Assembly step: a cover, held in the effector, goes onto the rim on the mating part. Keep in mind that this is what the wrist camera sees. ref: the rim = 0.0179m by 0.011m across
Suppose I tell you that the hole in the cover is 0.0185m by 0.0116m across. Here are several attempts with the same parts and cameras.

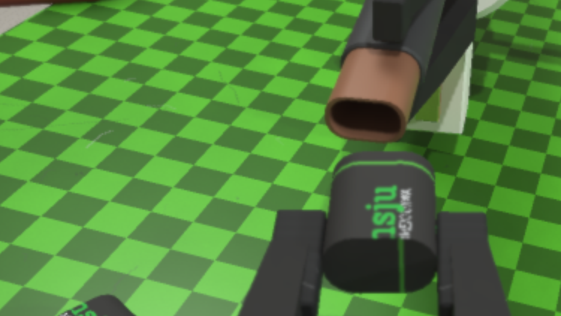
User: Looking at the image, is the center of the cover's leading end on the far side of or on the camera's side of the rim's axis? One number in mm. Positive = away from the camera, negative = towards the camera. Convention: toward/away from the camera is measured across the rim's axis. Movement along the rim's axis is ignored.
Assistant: 3.6
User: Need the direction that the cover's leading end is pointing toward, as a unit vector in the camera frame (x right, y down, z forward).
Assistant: [0.00, -0.67, 0.74]

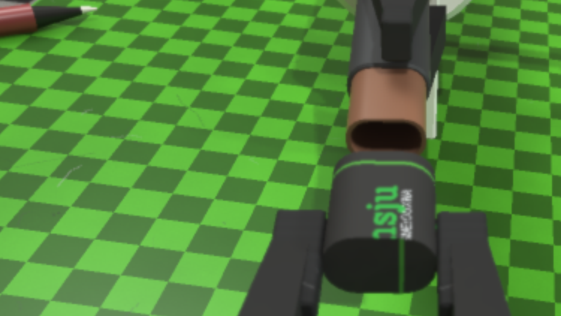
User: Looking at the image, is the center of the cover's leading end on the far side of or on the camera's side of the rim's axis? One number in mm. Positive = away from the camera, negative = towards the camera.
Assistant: 0.0
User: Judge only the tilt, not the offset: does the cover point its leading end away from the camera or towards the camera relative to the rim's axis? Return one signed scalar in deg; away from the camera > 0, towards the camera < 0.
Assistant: 0
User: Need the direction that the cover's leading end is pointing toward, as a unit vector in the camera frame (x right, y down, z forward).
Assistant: [0.00, -0.67, 0.74]

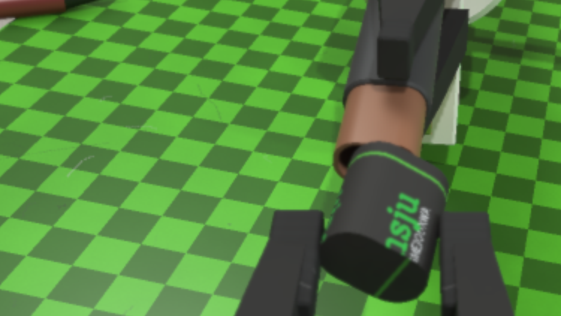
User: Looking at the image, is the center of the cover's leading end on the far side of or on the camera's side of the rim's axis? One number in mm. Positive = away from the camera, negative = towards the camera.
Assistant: 0.7
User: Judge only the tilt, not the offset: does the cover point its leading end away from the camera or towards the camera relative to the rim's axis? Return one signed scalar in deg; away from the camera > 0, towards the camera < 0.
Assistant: -3
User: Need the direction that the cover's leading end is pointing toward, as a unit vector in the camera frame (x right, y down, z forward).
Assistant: [0.17, -0.71, 0.68]

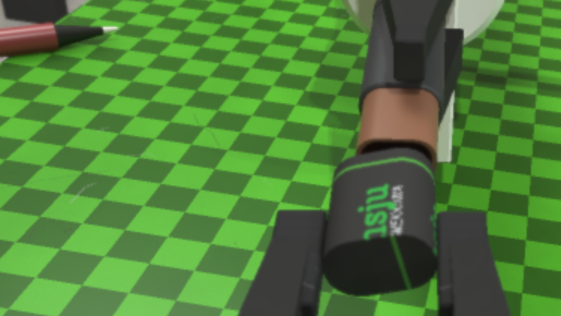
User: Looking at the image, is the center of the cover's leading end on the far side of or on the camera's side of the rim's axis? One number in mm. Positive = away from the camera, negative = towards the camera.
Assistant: -0.9
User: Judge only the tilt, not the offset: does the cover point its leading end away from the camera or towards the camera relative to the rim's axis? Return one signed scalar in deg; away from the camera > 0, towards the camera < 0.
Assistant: -2
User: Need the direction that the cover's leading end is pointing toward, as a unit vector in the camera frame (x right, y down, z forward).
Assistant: [0.00, -0.67, 0.74]

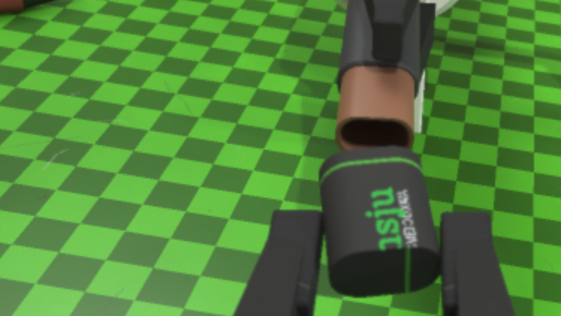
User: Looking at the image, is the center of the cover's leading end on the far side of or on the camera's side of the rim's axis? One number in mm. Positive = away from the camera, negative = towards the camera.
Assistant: -4.2
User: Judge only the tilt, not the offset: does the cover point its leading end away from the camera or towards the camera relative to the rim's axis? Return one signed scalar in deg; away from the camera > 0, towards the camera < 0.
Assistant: -7
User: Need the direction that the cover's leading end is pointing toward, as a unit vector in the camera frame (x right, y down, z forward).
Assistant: [-0.15, -0.77, 0.62]

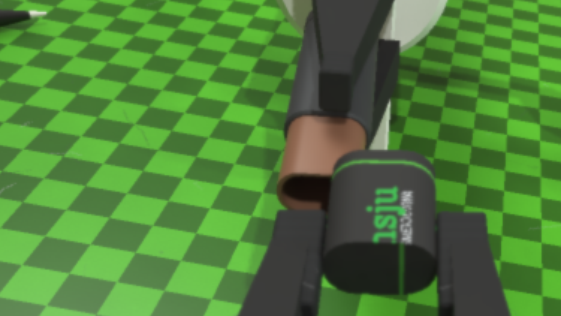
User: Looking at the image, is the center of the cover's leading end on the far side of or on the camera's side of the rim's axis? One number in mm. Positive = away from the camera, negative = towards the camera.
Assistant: -7.2
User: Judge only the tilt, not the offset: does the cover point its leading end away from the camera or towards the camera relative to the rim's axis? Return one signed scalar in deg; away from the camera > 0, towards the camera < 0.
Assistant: -3
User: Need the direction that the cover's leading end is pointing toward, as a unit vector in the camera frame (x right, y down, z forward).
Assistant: [0.00, -0.71, 0.70]

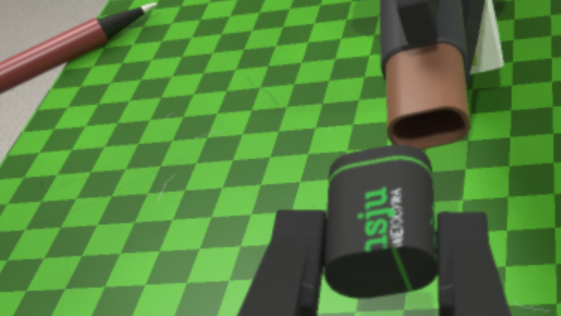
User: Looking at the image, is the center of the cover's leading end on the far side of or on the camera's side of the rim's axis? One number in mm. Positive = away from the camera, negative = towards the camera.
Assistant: 1.2
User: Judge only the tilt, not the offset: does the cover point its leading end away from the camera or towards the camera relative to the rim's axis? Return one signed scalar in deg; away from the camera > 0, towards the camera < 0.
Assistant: 0
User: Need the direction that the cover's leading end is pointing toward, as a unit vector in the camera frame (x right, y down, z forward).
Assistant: [-0.04, -0.77, 0.63]

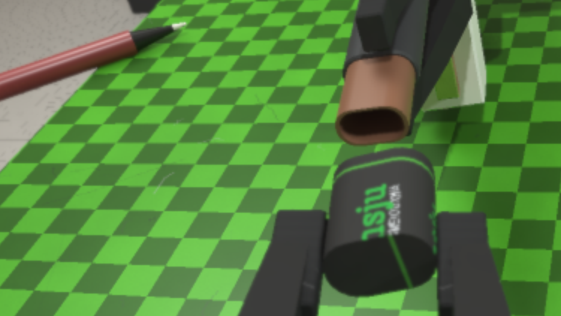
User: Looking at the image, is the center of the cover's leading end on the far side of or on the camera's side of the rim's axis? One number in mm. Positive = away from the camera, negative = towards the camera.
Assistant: -9.3
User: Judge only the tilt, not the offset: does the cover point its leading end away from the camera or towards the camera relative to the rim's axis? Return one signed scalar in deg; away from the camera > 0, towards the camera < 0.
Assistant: 4
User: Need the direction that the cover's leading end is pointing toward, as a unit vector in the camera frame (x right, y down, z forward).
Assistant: [0.00, -0.67, 0.74]
